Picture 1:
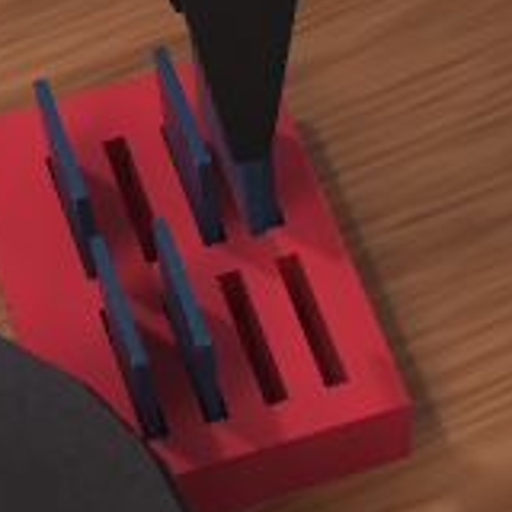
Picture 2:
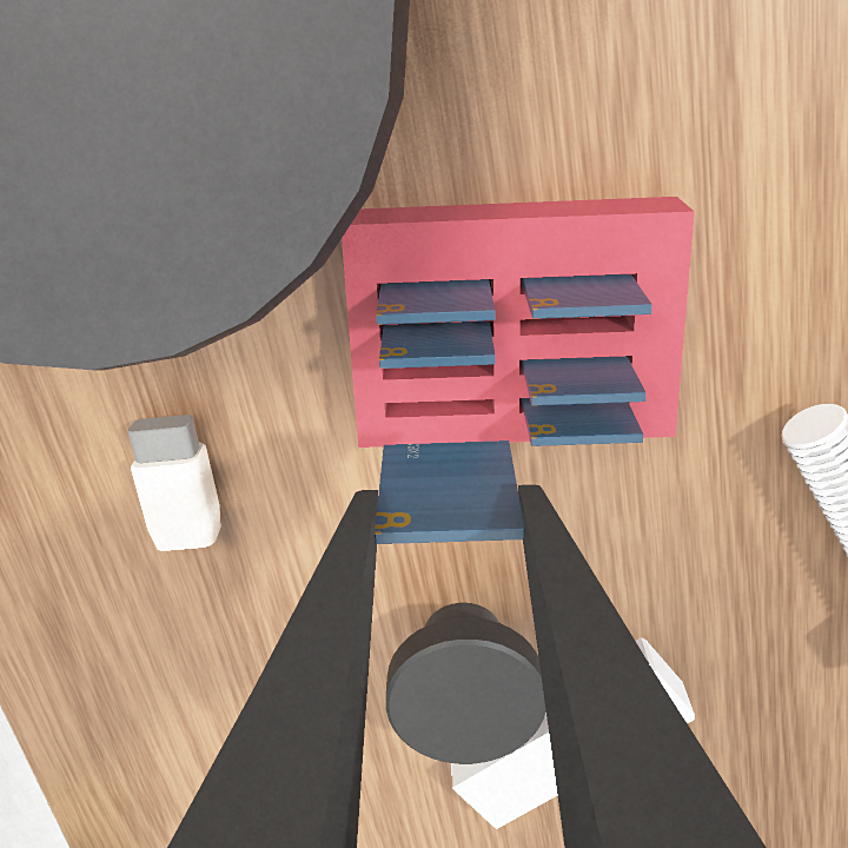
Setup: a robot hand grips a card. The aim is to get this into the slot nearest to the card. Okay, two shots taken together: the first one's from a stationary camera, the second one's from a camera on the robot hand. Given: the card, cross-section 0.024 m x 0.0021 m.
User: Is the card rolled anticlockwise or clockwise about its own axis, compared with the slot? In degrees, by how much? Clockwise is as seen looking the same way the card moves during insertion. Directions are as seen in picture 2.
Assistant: 0 degrees
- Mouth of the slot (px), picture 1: (252, 336)
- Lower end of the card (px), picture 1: (231, 171)
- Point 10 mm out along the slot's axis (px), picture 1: (247, 299)
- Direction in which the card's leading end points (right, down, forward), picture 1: [0.00, 0.43, 0.90]
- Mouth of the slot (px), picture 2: (438, 370)
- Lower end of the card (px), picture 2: (446, 447)
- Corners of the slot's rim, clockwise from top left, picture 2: (381, 364), (494, 360), (494, 376), (382, 380)
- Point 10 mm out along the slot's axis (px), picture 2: (438, 387)
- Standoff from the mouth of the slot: 39 mm
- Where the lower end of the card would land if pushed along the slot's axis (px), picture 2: (443, 370)
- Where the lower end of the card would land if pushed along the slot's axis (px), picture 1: (250, 330)
